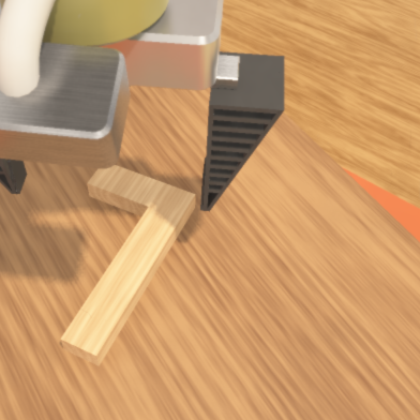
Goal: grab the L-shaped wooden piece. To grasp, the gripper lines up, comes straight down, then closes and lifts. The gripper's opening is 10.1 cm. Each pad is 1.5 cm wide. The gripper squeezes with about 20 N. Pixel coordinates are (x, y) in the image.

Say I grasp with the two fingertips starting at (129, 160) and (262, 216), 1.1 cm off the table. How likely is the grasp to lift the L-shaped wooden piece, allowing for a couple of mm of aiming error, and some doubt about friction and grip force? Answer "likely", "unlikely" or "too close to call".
unlikely
